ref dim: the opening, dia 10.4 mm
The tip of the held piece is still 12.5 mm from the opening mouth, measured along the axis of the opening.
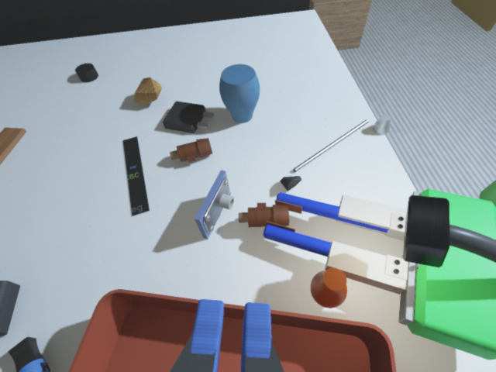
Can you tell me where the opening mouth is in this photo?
(231, 203)

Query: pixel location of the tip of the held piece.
(238, 217)

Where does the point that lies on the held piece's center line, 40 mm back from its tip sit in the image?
(278, 216)

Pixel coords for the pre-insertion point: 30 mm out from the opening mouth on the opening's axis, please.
(259, 211)

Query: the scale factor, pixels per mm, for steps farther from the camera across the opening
0.3

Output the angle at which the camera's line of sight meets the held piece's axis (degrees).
85 degrees

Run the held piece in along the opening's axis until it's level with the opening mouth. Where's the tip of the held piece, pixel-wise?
(227, 214)

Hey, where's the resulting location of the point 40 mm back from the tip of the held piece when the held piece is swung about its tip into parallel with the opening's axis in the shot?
(276, 229)

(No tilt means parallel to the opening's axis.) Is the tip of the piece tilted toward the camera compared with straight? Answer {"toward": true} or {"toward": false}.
{"toward": true}

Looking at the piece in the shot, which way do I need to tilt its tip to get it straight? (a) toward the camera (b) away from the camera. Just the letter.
b

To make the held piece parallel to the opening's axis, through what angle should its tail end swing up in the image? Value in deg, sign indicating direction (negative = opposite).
-19

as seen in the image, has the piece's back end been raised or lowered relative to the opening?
it's been raised.

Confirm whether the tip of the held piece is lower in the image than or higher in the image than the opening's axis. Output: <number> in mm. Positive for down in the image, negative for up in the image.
+12

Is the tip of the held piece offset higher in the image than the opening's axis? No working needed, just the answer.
No

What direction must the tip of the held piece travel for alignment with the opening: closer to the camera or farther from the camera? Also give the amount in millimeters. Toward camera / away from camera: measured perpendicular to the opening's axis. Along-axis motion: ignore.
Unclear from this view: probably between 4 mm closer and 11 mm farther. I'd look again from closer, or from another side.
